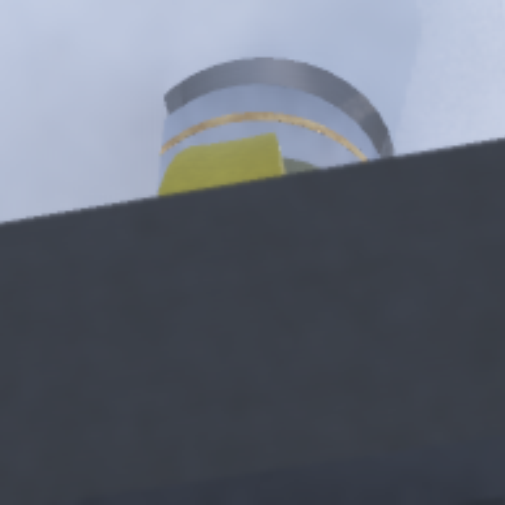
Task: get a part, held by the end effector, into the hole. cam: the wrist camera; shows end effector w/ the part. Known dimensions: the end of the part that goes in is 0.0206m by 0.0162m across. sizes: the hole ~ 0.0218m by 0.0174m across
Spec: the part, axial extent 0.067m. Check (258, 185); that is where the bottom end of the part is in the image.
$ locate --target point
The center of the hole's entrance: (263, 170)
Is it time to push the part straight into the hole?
Yes. It's lined up and straight, so push it straight in.
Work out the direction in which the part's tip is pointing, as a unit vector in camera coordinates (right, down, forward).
[0.00, -0.43, 0.90]
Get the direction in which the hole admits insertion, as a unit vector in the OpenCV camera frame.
[0.00, -0.43, 0.90]
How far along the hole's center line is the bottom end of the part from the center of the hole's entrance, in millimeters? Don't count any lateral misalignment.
1.6 mm
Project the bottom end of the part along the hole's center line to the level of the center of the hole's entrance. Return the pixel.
(258, 174)
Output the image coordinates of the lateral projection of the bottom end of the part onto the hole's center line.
(263, 181)
